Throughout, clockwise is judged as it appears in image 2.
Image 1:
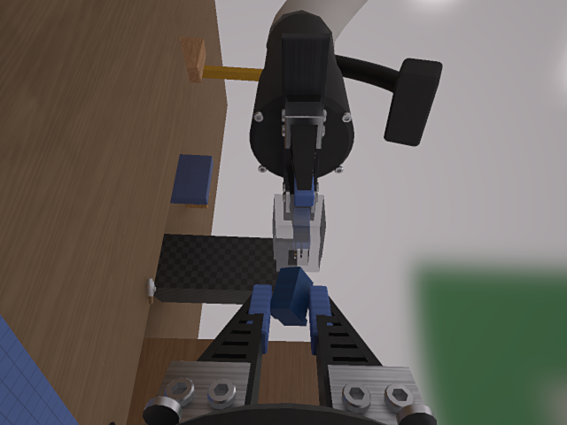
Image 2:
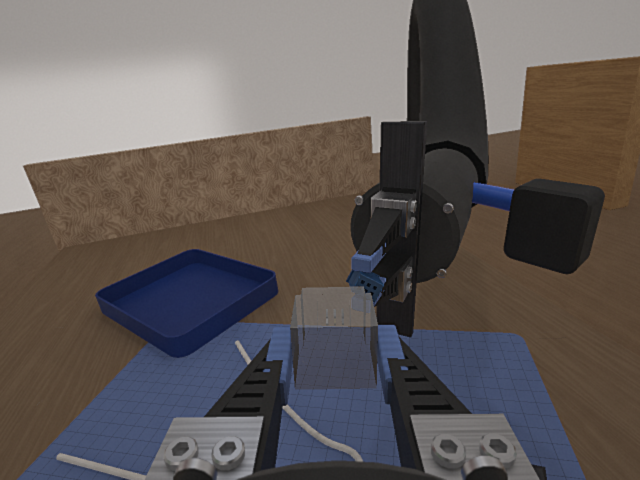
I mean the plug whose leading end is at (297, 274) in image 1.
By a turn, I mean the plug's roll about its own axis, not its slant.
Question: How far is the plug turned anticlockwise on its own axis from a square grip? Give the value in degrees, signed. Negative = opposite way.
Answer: -29
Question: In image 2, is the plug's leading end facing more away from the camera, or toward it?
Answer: Toward
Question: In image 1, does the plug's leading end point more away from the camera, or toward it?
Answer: Away
